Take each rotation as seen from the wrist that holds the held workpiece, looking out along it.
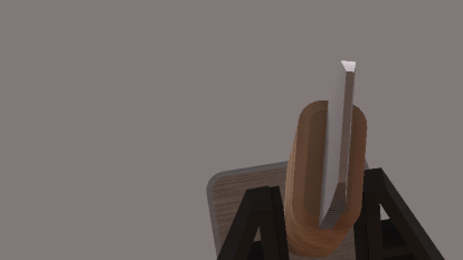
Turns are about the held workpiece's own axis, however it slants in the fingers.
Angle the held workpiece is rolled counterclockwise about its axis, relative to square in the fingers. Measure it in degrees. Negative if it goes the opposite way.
+14
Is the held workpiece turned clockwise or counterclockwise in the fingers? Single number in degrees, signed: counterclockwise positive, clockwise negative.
+14
